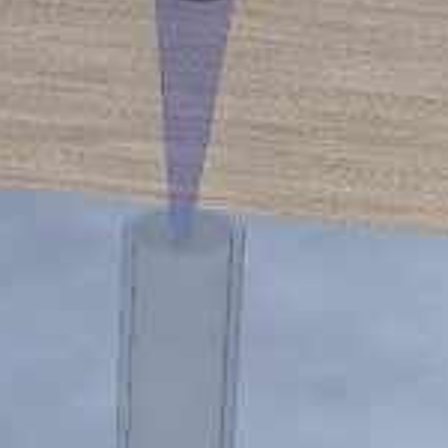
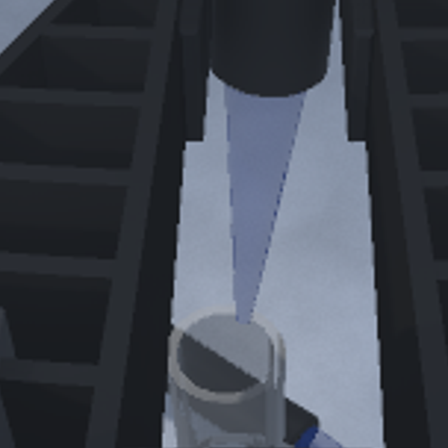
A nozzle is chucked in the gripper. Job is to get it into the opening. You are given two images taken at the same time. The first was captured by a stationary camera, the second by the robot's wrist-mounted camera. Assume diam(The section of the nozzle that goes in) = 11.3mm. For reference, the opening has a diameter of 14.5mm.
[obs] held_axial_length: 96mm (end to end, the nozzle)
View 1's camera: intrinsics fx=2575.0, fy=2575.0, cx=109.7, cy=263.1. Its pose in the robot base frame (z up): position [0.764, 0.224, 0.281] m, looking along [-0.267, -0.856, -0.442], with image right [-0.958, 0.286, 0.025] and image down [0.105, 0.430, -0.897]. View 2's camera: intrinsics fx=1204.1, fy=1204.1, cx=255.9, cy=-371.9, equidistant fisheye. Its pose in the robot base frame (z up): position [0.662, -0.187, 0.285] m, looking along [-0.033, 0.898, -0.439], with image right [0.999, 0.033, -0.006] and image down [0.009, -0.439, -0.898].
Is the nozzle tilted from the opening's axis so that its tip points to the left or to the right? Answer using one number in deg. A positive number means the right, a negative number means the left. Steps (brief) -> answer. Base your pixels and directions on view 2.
Tip at (243, 319)
50 mm back along its center line: (269, 49)
If it were straight, that would be at (237, 111)
The difference has a component of 35.3 px to the right
At about 7.96 px/mm, that's 35.3 / 7.96 = 4.4 mm
Its upper end leans asin(4.4 / 50) = 5° that way, so its tip points to the left
Answer: -5
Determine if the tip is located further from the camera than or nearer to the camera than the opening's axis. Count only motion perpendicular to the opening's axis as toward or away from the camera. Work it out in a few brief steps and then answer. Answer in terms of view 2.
View 2: tip at (243, 319), opening at (225, 352)
View 1: tip at (180, 243), opening at (183, 231)
Let g be the gap along the axis, d the offset away from view 2's camera, and s the offset to the right in view 2
s ≈ 2.9 mm
In view 2 it looks 5.2 mm out along the axis: 0.49 g + 0.87 d - 0.01 s = 5.2
In view 1 it looks -1.7 mm out along the axis: 0.9 g - 0.39 d - 0.17 s = -1.7
Solving: g = 1.0 mm, d = 5.4 mm
Answer: Further
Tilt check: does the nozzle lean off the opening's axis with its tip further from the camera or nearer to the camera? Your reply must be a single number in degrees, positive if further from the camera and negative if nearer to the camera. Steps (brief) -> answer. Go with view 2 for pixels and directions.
If it were straight, the nozzle would be seen about 31° from end-on
It's seen about 45° from end-on
Its upper end leans 45 - 31 = 14° further from the camera, so its tip points nearer to the camera
Answer: -14
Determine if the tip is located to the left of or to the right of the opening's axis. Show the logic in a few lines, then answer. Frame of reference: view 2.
Tip at (243, 319), opening at (225, 352)
Gap along the axis ≈ 1.1 mm
Pushed straight in, it lands at (243, 322)
Its miss has a component of 19.3 px to the right
Scale that way ≈ 6.71 px/mm
Offset = 19.3 / 6.71 = 2.9 mm
Answer: Right
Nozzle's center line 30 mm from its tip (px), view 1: (190, 74)
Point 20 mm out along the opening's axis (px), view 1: (189, 104)
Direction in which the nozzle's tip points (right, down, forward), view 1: [-0.03, 0.75, 0.66]
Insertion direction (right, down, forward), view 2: [0.01, 0.90, 0.44]
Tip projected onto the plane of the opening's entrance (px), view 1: (179, 249)
